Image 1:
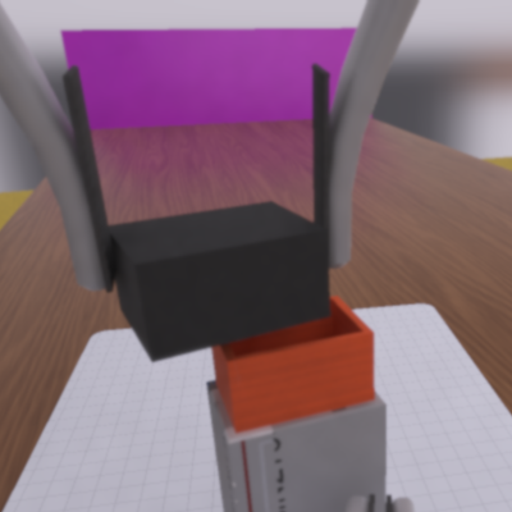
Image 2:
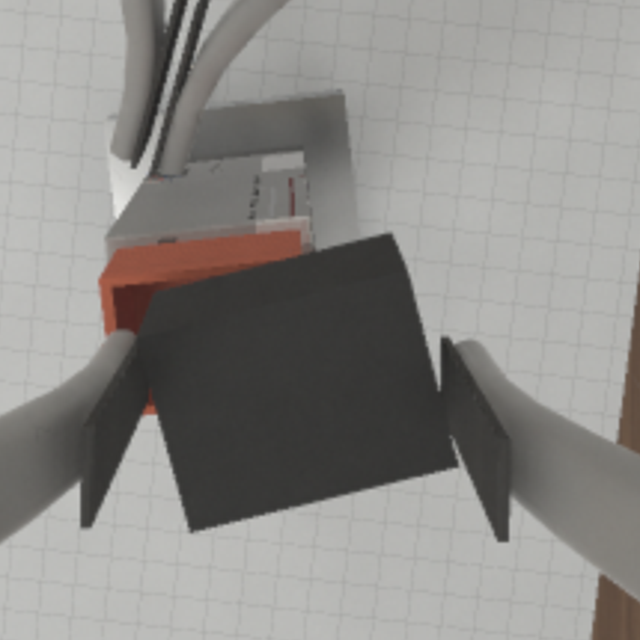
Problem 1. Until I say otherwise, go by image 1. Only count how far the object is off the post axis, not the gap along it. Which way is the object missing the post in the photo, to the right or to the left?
It's missing it to the left.
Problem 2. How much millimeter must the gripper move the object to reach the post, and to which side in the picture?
14.5 mm to the right
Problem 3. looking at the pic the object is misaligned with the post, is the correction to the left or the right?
to the right
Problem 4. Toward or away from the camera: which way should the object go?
Away from the camera
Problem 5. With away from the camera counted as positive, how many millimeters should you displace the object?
2.0 mm
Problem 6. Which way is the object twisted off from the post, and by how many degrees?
Counterclockwise, 8°
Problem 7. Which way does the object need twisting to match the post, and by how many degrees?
Clockwise, 8°
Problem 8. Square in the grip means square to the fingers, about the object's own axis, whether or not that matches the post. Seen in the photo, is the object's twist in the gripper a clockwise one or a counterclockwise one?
It's a counterclockwise twist.
